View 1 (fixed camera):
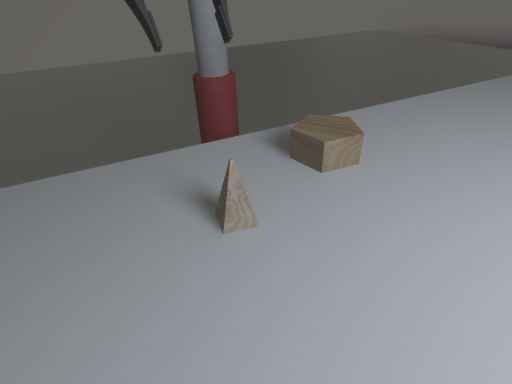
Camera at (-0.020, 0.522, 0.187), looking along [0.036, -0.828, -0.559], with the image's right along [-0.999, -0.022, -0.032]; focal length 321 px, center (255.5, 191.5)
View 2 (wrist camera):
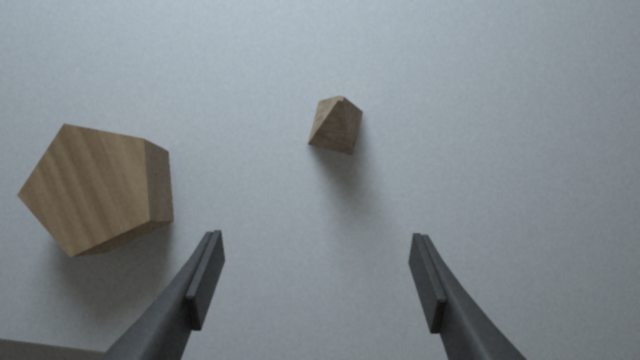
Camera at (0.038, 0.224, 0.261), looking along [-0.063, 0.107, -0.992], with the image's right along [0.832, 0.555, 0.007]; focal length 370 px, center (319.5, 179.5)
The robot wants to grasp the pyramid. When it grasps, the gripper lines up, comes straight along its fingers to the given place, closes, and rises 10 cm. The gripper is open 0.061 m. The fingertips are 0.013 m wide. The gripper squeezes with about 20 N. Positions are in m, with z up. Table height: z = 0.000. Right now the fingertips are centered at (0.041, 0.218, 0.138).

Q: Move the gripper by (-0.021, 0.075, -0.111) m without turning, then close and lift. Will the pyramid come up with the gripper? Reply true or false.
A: true
